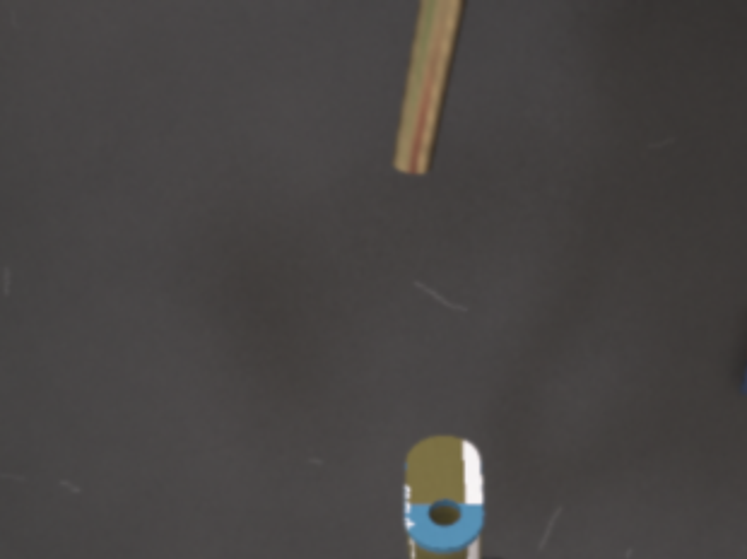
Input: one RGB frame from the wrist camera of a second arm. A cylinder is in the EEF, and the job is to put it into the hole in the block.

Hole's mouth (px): (445, 512)
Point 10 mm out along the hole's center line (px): (444, 478)
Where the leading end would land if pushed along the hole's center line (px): (430, 502)
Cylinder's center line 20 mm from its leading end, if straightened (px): (403, 5)

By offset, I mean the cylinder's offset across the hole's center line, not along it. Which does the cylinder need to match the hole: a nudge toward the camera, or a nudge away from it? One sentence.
It needs a nudge toward the camera.

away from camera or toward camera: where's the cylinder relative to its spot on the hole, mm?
away from camera, 2.5 mm

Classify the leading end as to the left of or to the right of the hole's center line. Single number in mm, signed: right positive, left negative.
-2.7

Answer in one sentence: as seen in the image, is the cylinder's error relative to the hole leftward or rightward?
Its error is leftward.

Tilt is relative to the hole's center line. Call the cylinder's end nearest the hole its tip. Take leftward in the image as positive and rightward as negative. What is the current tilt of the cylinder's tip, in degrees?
11°

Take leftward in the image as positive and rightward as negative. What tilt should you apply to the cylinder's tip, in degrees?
-11°
